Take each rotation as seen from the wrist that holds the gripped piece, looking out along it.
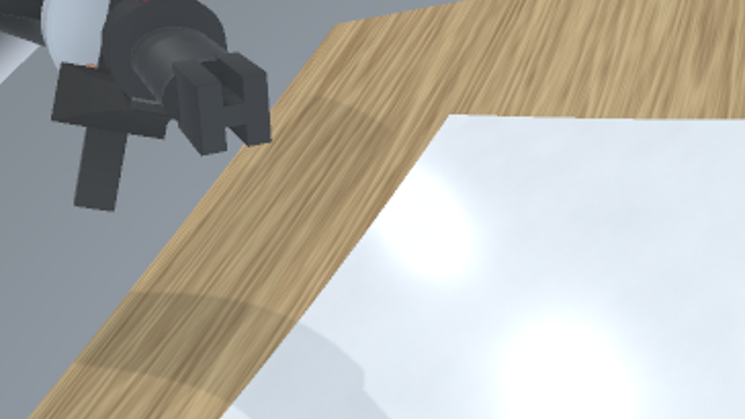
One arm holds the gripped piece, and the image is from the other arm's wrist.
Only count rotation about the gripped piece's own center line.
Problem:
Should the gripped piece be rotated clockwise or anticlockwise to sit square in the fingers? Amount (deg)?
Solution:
19° anticlockwise
